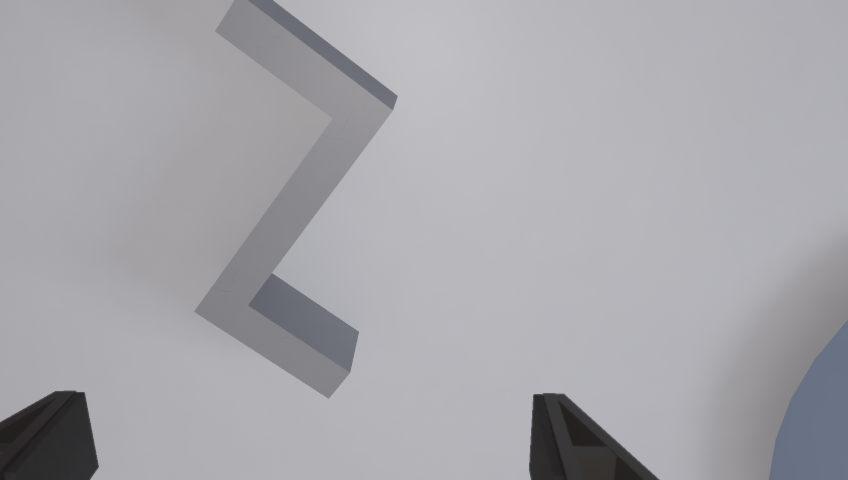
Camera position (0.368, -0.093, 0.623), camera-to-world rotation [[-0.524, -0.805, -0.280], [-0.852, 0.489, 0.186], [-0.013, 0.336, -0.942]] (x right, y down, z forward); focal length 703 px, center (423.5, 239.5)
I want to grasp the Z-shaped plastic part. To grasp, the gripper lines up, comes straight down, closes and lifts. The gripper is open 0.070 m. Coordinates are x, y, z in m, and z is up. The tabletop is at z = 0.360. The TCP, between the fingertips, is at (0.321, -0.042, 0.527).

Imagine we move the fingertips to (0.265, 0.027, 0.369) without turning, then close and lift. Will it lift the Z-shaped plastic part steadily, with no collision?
No

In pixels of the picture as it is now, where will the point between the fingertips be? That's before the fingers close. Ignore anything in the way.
(314, 376)

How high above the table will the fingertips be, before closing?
0.009 m
